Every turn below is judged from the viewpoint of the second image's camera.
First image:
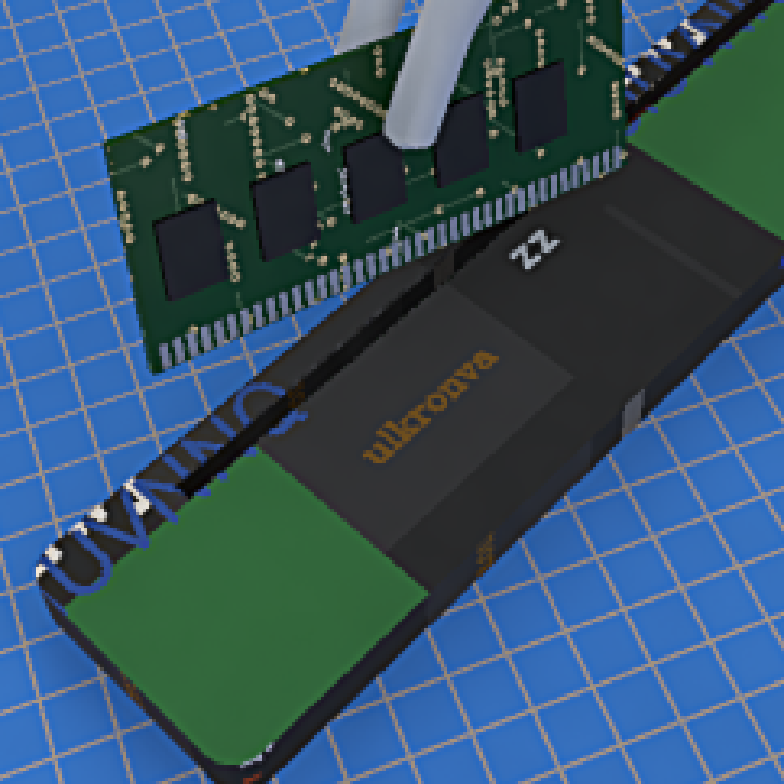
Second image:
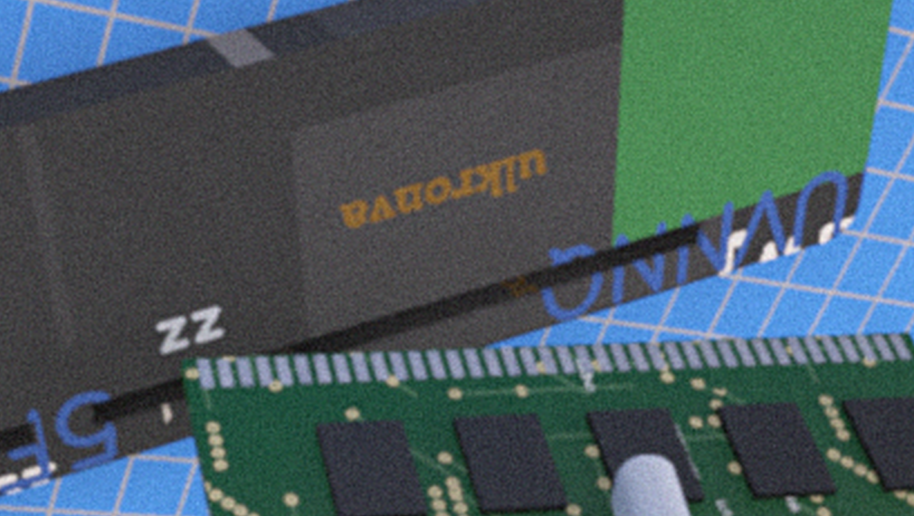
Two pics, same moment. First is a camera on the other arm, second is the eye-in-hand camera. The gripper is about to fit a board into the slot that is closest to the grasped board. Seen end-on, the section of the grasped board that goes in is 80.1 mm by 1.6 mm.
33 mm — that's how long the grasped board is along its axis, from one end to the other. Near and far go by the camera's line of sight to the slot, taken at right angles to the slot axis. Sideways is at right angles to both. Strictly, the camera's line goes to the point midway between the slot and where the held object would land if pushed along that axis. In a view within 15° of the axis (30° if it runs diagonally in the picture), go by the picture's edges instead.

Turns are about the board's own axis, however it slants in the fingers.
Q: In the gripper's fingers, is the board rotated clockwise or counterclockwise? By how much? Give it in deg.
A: Clockwise, 2°

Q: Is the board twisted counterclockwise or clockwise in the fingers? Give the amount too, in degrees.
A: Clockwise, 2°

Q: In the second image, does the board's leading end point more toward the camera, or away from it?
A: Away
